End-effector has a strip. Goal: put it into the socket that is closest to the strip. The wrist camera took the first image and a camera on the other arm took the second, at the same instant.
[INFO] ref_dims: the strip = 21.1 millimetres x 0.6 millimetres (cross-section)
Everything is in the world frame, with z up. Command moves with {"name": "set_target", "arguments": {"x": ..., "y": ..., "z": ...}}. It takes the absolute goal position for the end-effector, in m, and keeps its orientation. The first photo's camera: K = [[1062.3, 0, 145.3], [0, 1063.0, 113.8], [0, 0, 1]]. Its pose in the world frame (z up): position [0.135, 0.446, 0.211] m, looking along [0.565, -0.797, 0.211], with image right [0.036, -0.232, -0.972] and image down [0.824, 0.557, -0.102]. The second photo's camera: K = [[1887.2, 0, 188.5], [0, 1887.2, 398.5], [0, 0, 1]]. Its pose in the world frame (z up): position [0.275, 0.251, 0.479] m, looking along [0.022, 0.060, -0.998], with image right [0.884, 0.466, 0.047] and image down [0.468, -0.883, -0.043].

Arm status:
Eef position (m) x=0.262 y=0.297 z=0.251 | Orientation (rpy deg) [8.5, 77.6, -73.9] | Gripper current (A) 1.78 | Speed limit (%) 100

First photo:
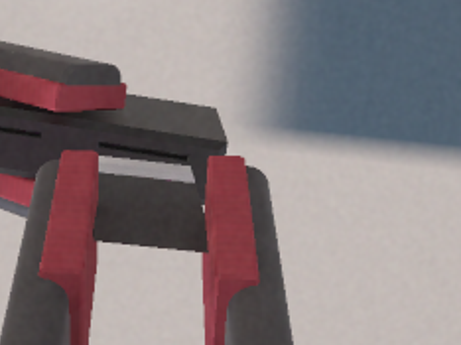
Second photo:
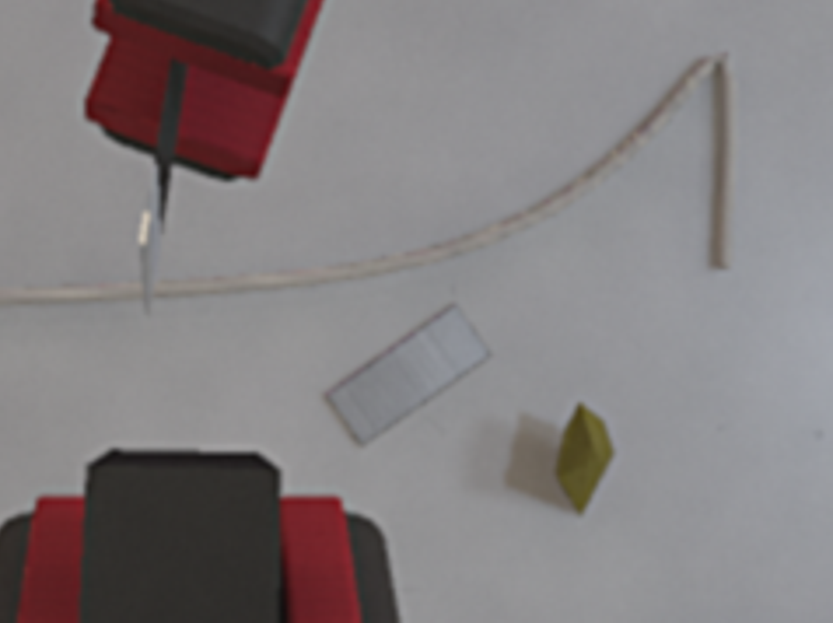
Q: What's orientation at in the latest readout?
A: [8.5, 77.6, -73.9]
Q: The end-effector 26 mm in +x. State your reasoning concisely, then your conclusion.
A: Now at x=0.262 y=0.297 z=0.251
Move by x=0.026 y=0.000 z=0.000
x: 0.262 + 0.026 = 0.288
y: 0.297 + 0.000 = 0.297
z: 0.251 + 0.000 = 0.251
Answer: {"name": "set_target", "arguments": {"x": 0.288, "y": 0.297, "z": 0.251}}
